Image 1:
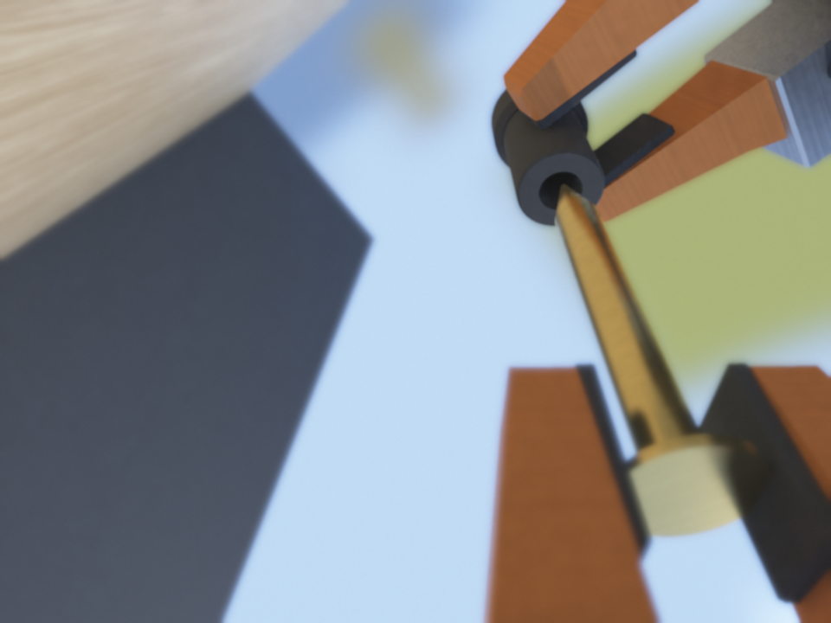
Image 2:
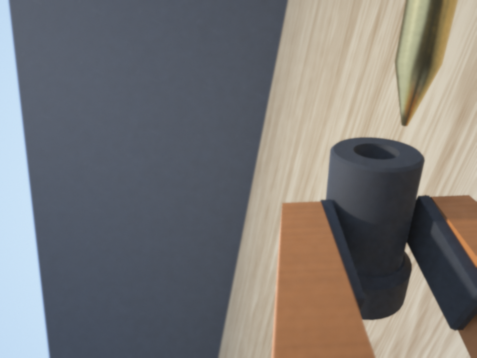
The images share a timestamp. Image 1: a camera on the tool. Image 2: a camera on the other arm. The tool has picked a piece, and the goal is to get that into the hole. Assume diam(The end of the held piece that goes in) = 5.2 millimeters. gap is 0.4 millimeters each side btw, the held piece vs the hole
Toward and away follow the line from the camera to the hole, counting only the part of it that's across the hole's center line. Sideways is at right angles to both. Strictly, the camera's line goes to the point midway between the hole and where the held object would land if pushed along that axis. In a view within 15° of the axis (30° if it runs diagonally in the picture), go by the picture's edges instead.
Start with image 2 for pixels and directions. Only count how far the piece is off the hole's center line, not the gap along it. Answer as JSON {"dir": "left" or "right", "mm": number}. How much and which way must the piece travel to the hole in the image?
{"dir": "left", "mm": 3.0}
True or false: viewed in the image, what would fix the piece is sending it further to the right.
False
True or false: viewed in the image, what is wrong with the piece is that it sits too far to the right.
True
